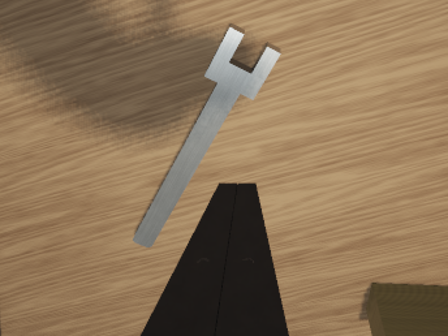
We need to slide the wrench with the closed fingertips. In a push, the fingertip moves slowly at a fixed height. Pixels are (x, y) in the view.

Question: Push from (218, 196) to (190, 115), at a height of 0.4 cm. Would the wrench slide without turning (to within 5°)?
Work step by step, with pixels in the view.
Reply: In the view, it goes mostly up.
The center of mass is at (197, 142).
The push's line passes through the center of mass.
Pushing up, through the center of mass, slides it with almost no turn.
Answer: Yes.
